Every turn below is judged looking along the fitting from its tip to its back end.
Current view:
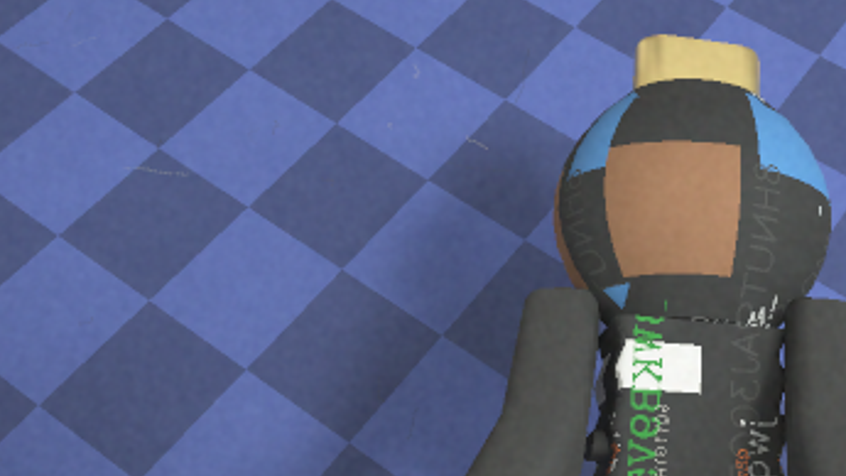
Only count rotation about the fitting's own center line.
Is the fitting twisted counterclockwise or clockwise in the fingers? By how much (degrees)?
14.5 degrees counterclockwise
